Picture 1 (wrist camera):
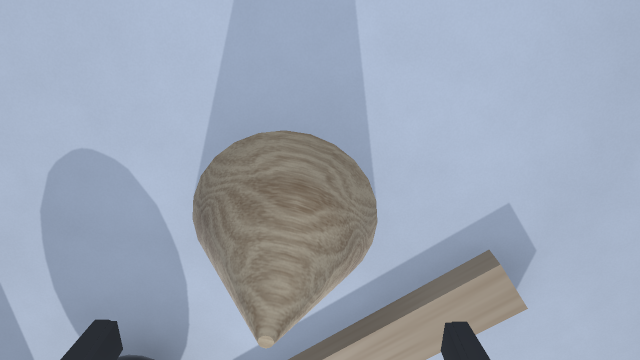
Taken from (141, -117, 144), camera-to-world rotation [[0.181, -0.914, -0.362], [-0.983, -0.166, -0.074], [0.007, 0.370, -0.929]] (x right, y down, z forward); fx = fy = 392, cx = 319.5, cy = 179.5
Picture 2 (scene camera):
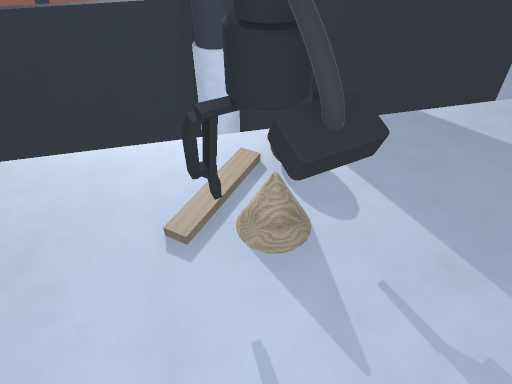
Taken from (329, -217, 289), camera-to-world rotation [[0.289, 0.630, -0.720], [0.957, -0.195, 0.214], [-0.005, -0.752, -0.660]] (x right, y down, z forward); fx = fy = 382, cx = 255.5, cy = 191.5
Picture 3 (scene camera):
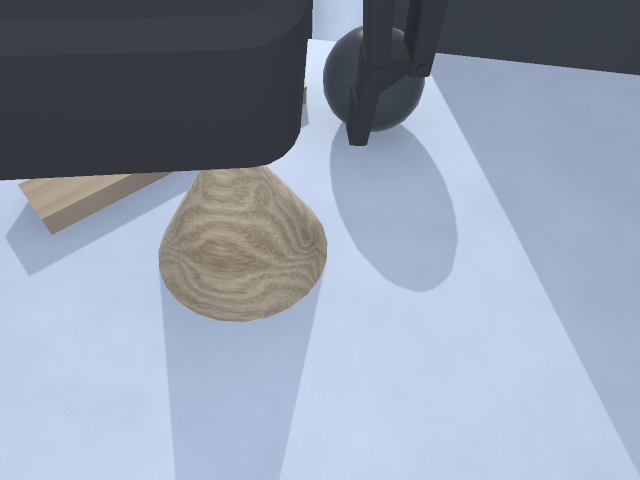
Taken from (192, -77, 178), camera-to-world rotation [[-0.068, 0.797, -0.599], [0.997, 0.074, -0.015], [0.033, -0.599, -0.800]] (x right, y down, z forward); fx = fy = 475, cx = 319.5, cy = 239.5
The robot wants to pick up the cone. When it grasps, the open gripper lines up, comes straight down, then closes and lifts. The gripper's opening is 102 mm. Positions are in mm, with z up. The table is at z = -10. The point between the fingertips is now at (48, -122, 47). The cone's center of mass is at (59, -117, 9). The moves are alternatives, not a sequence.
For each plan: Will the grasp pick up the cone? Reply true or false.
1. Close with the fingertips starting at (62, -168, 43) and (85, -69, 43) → false
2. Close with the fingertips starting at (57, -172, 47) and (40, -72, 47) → false
